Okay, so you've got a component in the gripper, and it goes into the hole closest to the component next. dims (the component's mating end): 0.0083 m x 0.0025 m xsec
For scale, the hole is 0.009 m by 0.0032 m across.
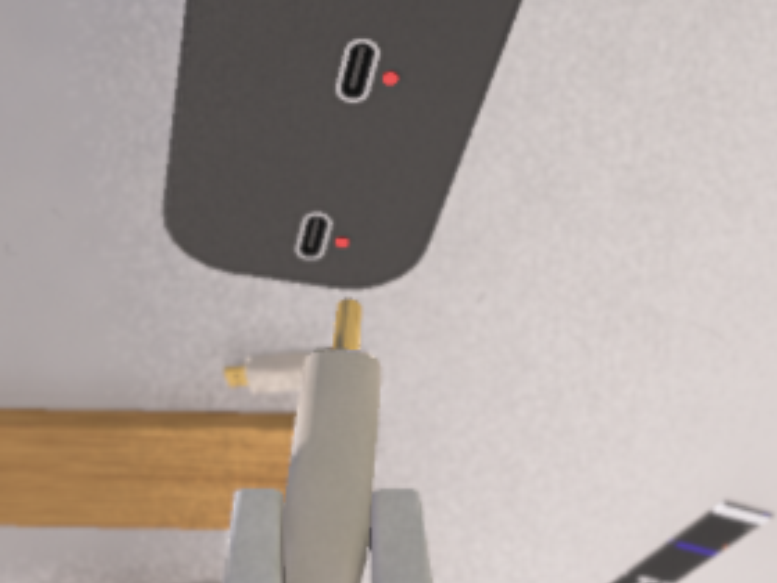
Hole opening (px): [357, 71]
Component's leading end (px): [349, 321]
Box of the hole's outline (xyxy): [340, 42, 374, 98]
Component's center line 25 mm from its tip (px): [324, 553]
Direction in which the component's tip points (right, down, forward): [0.10, -0.76, 0.64]
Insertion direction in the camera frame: [0.02, -0.71, 0.70]
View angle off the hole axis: 37°
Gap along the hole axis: 41.9 mm
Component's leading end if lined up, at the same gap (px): [355, 318]
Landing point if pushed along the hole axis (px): [352, 74]
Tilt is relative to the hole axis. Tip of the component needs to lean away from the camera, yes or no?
Yes
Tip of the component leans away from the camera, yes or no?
No
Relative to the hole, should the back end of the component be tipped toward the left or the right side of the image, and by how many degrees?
Toward the right side, 5 degrees
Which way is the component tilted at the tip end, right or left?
Right
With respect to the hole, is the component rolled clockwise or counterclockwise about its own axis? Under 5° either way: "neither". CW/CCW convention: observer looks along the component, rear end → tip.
Counterclockwise
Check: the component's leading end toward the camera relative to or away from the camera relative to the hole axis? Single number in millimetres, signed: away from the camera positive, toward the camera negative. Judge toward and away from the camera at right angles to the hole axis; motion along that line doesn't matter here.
0.5
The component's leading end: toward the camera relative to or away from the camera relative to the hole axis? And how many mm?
Away, 0.5 mm
